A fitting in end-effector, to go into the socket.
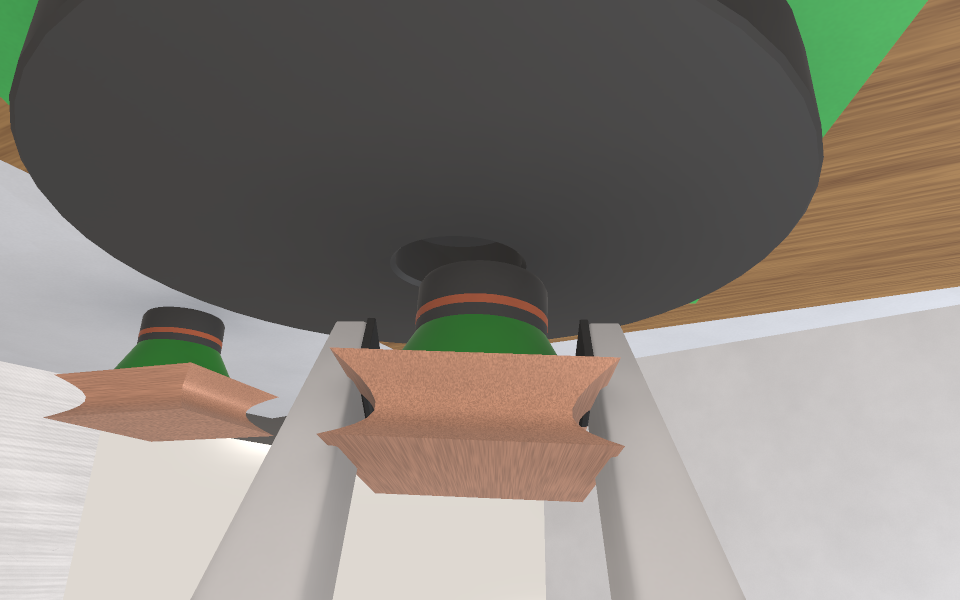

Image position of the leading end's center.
(483, 289)
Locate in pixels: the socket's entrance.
(458, 267)
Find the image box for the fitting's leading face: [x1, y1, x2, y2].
[422, 260, 544, 314]
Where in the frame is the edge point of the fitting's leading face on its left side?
(422, 286)
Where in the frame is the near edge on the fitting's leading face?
(485, 260)
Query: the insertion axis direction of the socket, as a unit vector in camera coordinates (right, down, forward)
[0.01, -0.93, 0.37]
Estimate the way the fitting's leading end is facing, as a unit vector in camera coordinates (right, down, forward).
[0.05, -0.90, 0.43]
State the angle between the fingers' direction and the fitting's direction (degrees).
24.8
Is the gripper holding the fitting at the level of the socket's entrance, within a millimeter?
No
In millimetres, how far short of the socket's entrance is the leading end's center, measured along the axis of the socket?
5.8 mm
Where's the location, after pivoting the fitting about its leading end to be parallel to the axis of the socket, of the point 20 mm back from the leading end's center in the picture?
(482, 381)
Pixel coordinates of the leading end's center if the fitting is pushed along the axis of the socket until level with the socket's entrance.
(483, 265)
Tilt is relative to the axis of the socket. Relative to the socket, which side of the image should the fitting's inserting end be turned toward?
Left
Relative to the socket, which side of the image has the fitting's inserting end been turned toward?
Right
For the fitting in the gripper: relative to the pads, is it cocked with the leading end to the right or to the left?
Right
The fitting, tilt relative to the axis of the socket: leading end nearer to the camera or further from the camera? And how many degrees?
3.8 degrees further
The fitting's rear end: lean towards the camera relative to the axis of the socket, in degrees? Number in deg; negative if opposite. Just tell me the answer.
3.8
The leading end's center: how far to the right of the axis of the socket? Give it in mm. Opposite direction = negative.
5.5
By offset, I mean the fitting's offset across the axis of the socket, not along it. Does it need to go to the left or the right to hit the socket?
left
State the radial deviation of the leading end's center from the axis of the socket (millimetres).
5.6
